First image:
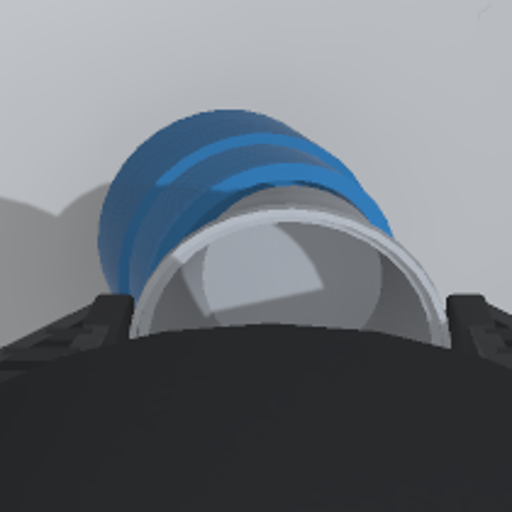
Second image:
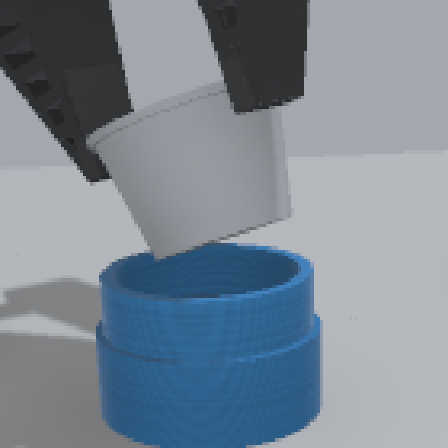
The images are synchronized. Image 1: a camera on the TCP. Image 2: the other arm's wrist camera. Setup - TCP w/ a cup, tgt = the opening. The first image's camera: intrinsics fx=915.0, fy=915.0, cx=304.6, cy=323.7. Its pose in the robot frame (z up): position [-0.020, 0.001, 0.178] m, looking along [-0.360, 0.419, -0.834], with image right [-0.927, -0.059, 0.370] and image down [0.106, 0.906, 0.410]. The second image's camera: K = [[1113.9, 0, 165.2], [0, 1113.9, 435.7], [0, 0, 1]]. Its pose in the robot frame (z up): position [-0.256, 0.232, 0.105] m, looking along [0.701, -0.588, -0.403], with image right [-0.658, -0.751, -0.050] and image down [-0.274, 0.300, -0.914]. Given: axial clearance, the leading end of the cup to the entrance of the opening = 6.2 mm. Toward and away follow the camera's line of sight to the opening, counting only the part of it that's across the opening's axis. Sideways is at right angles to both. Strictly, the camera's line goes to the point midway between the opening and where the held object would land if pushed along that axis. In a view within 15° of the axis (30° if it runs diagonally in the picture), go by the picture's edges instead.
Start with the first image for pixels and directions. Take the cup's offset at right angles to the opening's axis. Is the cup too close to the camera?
Yes.

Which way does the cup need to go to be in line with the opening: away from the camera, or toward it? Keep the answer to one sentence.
It needs to go away from the camera.

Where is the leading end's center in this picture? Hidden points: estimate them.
(292, 276)

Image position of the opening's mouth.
(277, 294)

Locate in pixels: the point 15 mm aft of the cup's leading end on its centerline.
(291, 315)

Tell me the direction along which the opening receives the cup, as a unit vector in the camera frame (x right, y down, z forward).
[-0.37, -0.41, 0.83]

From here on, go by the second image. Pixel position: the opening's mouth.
(206, 270)

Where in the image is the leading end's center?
(224, 238)

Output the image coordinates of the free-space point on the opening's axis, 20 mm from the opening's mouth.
(202, 181)

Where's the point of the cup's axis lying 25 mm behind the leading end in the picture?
(190, 130)

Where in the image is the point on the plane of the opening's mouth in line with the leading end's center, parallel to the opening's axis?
(224, 264)

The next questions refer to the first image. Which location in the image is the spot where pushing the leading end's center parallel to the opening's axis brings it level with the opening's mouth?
(279, 264)

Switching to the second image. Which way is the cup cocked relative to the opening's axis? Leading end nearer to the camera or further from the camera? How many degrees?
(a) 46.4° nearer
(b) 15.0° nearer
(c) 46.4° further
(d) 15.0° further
b

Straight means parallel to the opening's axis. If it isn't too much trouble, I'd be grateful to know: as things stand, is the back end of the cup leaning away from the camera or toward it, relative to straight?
Away
